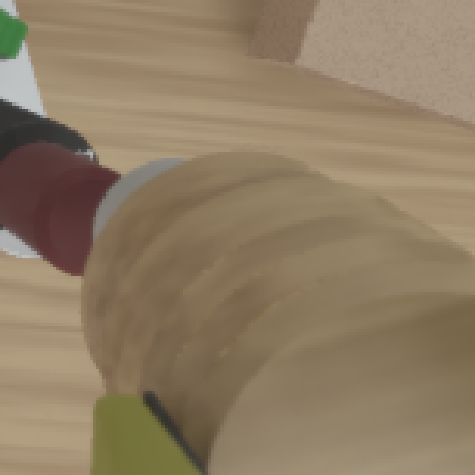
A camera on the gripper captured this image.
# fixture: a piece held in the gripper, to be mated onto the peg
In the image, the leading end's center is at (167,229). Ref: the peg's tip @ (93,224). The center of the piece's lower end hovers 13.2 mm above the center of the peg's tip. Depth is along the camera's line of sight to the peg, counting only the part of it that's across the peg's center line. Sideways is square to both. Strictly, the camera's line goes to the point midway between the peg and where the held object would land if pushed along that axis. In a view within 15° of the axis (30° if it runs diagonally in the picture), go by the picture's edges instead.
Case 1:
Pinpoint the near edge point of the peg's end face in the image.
(55,202)
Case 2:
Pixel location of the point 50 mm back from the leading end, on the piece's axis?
(309,379)
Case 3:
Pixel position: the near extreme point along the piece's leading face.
(105,193)
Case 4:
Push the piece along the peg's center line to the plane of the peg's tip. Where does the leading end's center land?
(133,211)
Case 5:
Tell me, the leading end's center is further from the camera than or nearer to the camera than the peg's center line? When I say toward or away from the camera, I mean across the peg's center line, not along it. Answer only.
further
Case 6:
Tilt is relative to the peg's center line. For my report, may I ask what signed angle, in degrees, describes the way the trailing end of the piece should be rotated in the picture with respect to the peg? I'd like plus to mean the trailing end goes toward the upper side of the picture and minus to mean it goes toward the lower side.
+9°
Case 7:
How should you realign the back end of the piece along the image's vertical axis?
Tilt it up
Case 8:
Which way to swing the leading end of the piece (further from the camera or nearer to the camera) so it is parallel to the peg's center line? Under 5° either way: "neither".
neither
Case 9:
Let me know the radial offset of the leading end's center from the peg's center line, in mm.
7.3 mm
